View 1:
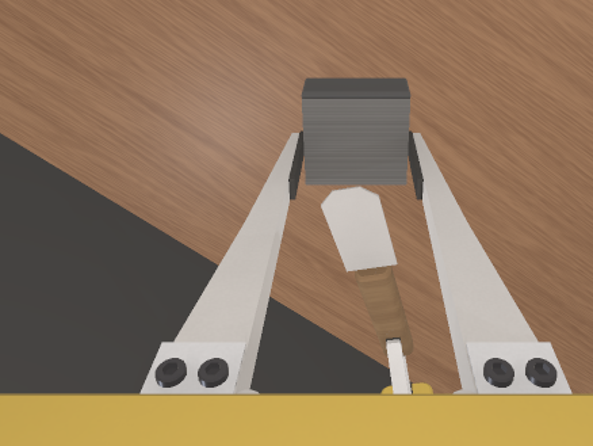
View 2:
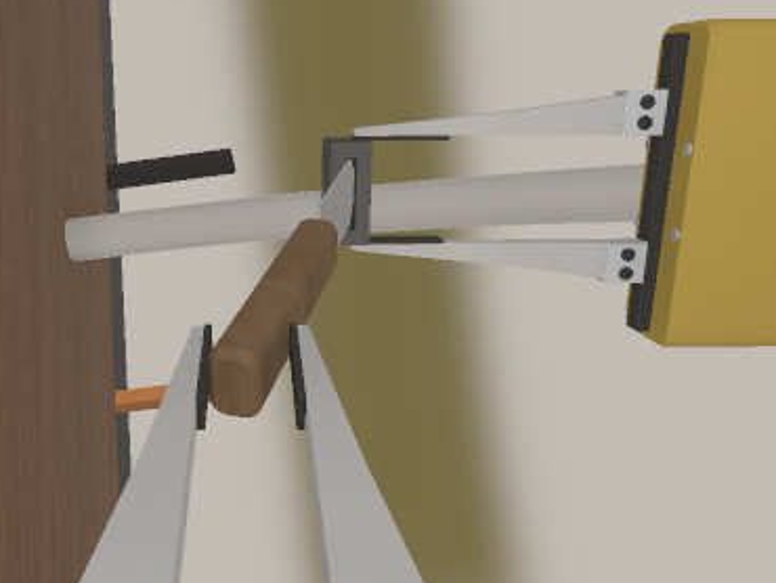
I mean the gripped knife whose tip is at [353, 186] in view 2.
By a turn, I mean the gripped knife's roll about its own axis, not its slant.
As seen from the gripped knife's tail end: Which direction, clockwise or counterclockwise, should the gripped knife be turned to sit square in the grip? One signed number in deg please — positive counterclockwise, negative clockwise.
-2

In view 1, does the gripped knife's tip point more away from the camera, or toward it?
toward

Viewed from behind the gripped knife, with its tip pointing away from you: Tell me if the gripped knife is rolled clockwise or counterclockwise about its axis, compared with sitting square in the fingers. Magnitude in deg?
counterclockwise, 2°
